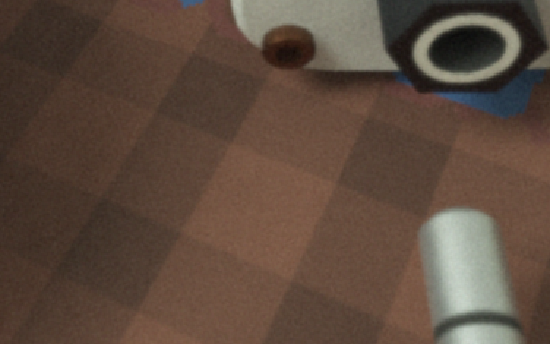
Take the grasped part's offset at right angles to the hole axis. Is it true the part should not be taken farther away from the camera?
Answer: Yes

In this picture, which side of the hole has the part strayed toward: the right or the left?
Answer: It has strayed toward the left.
